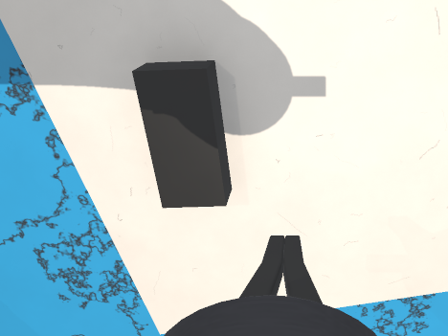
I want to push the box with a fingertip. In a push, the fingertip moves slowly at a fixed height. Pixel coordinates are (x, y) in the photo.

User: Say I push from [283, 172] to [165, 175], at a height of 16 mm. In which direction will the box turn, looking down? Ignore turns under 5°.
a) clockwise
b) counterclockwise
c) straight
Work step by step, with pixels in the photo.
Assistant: In the photo, it goes mostly left.
The center of mass is at [187, 136].
The push's line passes below the center of mass.
Pushing left, below the center of mass, turns it clockwise.
Answer: a
